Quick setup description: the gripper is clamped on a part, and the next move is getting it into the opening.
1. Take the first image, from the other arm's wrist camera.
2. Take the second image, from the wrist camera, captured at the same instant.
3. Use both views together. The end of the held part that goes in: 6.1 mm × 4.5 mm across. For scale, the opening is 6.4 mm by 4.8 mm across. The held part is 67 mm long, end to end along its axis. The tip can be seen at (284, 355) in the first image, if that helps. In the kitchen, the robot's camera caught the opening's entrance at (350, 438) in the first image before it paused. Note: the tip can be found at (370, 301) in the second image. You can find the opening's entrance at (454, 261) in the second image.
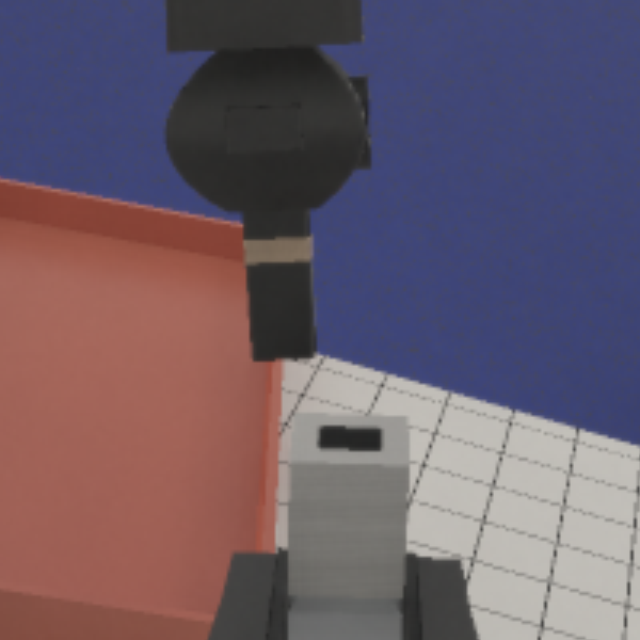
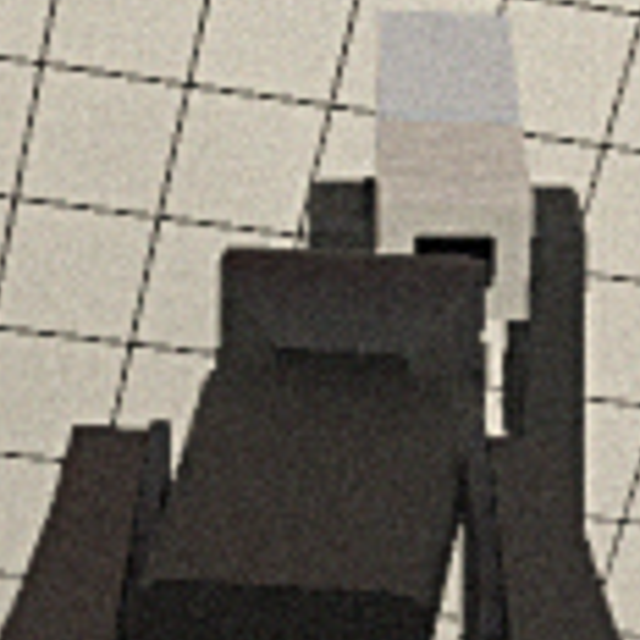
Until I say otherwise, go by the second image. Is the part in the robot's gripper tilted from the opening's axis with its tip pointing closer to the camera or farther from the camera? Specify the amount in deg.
farther, 13.5 deg
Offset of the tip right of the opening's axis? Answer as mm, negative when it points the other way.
-6.5
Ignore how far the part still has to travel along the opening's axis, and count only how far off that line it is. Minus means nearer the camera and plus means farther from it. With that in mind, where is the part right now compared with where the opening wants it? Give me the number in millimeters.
-1.3 mm
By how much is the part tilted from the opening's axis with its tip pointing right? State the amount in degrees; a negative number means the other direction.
3.4
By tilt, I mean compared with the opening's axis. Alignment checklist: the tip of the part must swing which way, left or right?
left
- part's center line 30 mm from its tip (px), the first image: (265, 34)
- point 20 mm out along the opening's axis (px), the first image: (356, 249)
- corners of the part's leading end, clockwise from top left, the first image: (254, 351), (317, 348), (315, 359), (251, 362)
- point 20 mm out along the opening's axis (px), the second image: (462, 390)
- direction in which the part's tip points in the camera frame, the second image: [0.07, -0.22, 0.97]
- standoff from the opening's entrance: 8.5 mm
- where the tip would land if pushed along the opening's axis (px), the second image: (369, 250)
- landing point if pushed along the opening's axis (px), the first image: (284, 432)
